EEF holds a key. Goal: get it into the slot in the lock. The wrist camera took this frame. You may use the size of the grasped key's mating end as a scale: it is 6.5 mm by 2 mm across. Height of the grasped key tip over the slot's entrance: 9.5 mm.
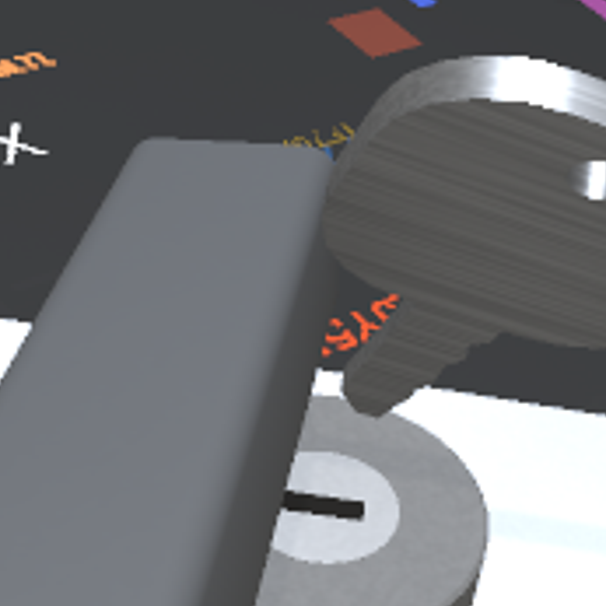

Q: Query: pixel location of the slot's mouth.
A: (322, 505)
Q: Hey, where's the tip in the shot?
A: (368, 403)
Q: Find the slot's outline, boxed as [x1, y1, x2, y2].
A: [278, 490, 365, 521]
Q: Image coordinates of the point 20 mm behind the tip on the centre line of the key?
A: (465, 301)
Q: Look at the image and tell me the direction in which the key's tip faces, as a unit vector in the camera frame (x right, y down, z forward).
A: [-0.46, 0.40, 0.79]
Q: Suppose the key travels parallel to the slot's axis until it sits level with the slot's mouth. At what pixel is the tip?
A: (352, 488)
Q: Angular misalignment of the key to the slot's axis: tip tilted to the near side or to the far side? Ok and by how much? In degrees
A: far side, 23.1 deg
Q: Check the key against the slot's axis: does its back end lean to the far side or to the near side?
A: near side
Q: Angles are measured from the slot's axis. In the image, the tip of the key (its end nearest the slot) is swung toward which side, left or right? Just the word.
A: left
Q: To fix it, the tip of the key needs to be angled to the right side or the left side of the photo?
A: It needs to be angled to the right side.
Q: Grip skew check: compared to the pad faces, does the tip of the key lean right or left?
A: left
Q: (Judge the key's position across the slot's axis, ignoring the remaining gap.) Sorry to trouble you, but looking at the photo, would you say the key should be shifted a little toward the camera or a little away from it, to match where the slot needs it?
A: toward
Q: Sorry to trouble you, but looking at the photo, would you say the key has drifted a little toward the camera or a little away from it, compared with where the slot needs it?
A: away
